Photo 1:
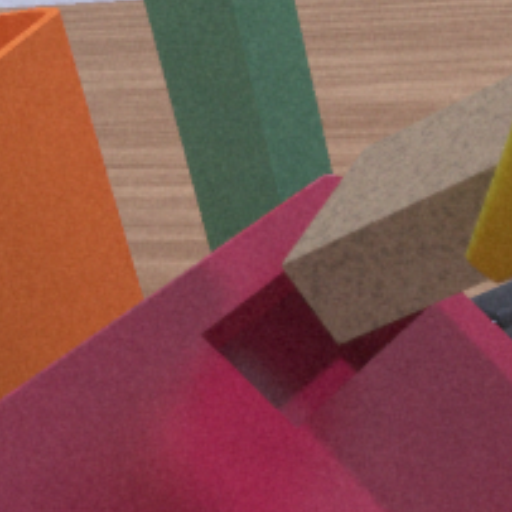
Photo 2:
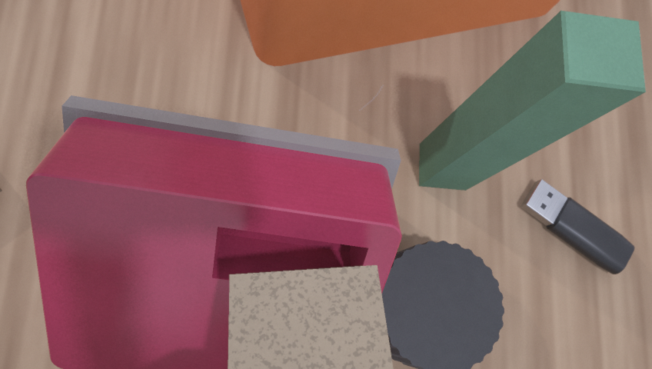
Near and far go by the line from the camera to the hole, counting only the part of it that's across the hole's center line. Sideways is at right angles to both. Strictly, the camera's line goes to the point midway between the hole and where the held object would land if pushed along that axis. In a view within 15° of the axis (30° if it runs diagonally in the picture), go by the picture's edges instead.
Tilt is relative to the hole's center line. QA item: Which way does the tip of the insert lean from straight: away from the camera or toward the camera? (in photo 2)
The tip leans 21° toward the camera.
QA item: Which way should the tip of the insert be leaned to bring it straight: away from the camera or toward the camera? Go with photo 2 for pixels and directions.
The tip should be leaned 21° away from the camera.
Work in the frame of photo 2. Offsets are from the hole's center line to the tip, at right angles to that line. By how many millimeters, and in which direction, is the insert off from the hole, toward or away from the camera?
3.5 mm toward the camera
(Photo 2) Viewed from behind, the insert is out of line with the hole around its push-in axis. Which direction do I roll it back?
Clockwise
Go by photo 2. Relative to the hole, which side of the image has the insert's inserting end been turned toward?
Left
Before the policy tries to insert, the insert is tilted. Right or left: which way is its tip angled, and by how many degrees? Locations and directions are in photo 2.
Left, 5 degrees
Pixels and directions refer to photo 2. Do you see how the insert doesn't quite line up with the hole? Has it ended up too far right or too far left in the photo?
It's ended up too far right.
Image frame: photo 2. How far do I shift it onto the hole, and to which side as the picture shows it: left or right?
3.6 mm to the left
